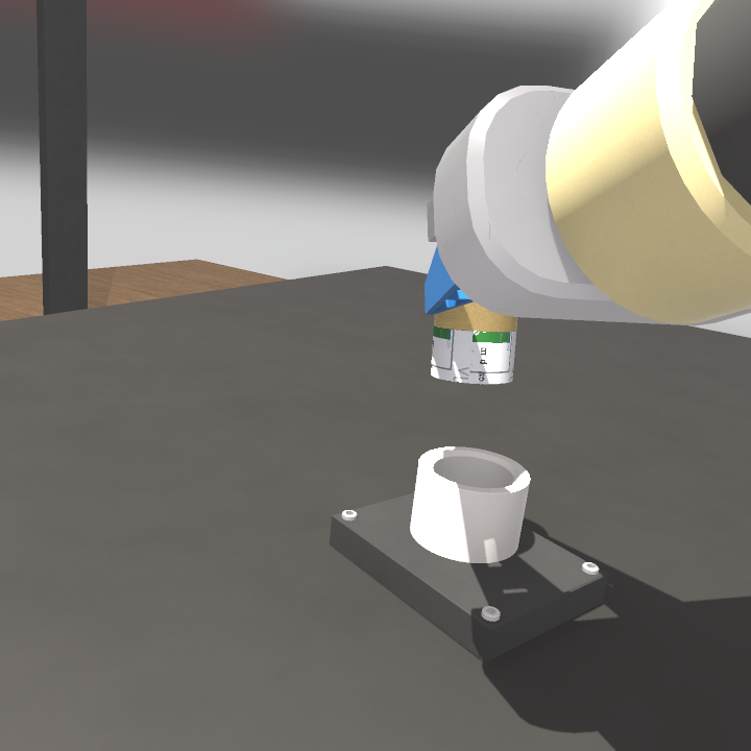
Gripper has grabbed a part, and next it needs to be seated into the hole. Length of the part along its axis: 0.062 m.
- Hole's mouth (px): (474, 468)
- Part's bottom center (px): (471, 377)
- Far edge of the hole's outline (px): (476, 453)
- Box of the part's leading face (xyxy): [430, 371, 512, 384]
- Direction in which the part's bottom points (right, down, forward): [-0.05, 0.99, 0.15]
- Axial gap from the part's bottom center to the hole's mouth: 41.7 mm
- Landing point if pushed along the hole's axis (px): (457, 472)
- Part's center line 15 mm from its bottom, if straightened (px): (476, 342)
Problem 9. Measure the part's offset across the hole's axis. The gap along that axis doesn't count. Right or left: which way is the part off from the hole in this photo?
It's off to the left.
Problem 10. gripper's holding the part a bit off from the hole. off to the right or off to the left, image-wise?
to the left
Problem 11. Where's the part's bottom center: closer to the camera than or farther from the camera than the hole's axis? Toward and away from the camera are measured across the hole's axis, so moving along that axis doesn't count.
Closer
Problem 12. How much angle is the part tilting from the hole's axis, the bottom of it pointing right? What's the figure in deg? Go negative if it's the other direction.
+4
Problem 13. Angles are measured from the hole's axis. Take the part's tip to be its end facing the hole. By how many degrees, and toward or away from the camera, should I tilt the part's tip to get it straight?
7 degrees, away from the camera.
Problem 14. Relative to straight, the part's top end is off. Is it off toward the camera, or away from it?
away
